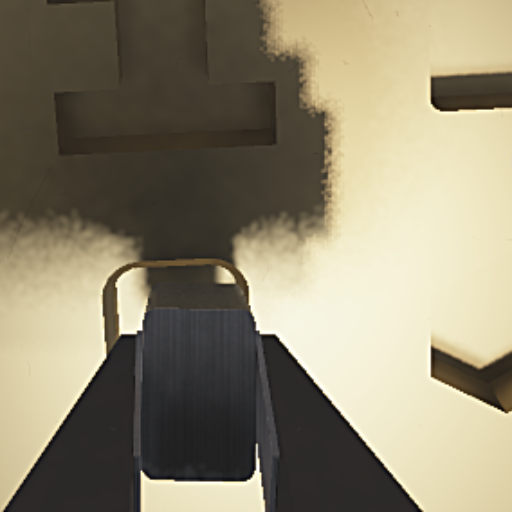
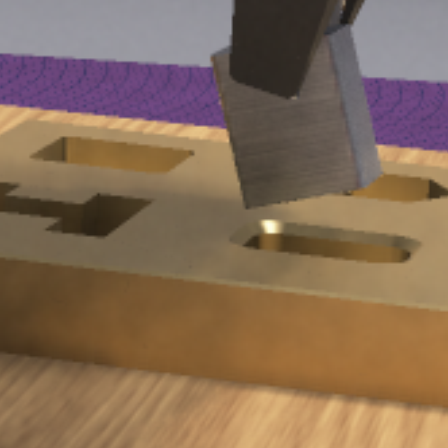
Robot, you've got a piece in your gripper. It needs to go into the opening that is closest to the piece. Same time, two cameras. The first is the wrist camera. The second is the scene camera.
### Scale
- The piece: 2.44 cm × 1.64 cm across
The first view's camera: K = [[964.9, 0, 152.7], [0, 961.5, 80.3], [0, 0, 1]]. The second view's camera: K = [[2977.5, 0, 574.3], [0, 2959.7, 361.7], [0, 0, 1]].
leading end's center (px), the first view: (196, 353)
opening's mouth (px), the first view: (178, 348)
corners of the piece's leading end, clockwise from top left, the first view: (149, 281), (243, 283), (243, 425), (148, 423)
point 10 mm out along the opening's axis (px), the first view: (179, 376)
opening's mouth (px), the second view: (326, 241)
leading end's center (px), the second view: (314, 190)
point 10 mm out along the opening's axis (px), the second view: (330, 190)
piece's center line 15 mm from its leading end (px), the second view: (297, 114)
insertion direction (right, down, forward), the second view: [-0.10, 0.96, 0.24]
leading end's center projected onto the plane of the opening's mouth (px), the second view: (310, 236)
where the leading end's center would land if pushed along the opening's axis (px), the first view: (194, 329)
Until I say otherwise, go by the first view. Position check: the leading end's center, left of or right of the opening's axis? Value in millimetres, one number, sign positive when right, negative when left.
+3.1
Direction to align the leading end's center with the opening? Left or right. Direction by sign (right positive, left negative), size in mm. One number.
-3.1
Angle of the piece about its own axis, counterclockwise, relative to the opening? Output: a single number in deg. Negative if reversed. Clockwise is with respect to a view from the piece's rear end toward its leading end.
-3
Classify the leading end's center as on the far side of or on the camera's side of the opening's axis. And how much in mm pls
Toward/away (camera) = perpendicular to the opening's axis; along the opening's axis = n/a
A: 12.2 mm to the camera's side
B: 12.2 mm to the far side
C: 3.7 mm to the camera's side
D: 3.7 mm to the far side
C
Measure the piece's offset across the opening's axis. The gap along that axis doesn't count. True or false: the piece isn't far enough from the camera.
True
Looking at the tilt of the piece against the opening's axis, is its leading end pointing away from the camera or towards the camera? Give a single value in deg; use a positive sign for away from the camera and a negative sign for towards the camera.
+17
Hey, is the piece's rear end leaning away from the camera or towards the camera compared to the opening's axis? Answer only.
towards
